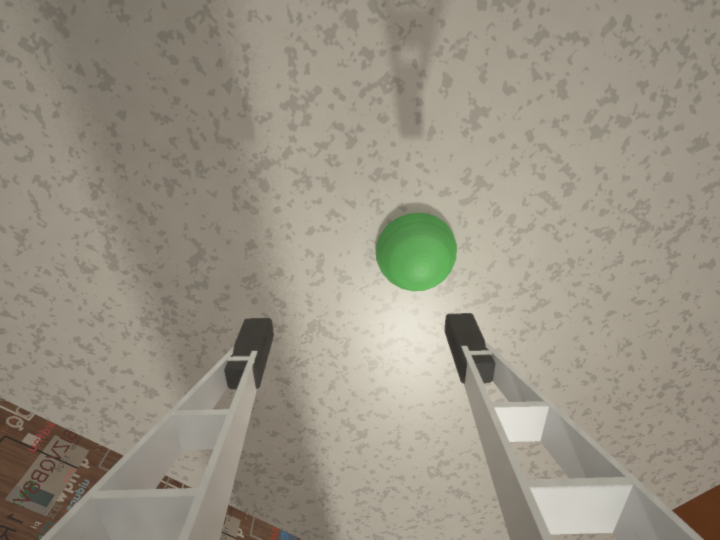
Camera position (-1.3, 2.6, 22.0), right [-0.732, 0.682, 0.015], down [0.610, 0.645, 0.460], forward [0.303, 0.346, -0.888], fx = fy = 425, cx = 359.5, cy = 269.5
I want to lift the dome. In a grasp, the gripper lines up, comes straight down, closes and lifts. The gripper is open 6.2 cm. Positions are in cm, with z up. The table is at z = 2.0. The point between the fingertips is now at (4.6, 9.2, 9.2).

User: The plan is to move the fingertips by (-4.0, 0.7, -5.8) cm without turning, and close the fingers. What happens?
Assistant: The fingers miss it, and close on air.

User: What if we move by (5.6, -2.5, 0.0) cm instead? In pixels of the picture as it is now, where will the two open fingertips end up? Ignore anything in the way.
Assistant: (125, 370) and (288, 366)

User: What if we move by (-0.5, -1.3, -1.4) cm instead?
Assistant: (262, 277) and (427, 274)

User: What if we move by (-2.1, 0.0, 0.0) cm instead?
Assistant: (313, 293) and (491, 289)

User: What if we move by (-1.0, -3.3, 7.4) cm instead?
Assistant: (97, 427) and (457, 418)
